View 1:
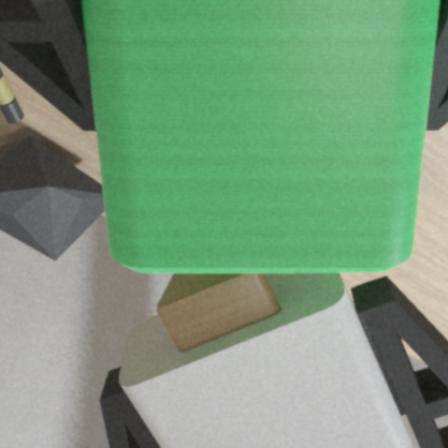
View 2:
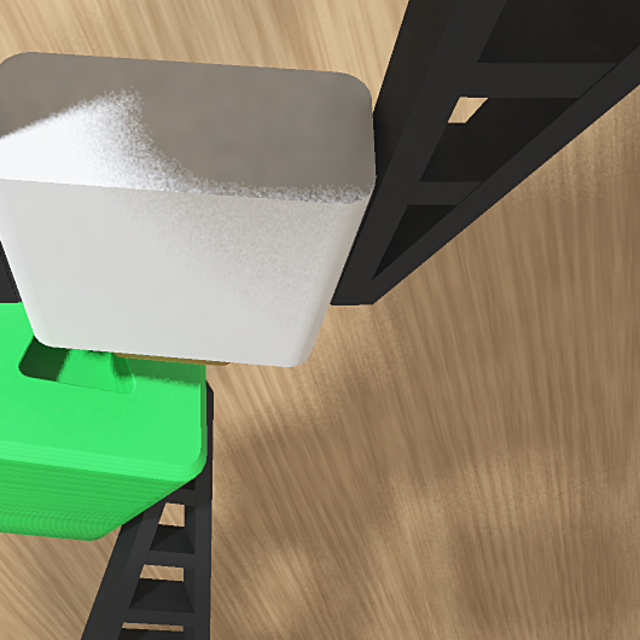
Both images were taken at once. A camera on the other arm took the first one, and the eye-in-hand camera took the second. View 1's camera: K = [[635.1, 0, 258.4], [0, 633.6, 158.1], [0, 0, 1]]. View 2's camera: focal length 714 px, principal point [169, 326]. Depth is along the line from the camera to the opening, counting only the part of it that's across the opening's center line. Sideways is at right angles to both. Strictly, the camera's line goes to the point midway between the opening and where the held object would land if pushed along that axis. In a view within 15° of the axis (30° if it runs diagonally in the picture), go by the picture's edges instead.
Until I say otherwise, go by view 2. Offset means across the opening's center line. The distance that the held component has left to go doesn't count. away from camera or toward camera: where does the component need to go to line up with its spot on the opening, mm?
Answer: toward camera, 6.3 mm
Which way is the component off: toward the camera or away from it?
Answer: Away from the camera, 6.3 mm.
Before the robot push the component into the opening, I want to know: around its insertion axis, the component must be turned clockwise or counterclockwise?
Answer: Counterclockwise
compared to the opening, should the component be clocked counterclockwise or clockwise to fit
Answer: counterclockwise
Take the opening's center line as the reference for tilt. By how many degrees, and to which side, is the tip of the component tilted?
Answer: 19° to the right
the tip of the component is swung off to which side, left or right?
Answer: right
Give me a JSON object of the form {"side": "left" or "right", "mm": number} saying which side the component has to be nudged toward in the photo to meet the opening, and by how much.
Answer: {"side": "left", "mm": 9.0}
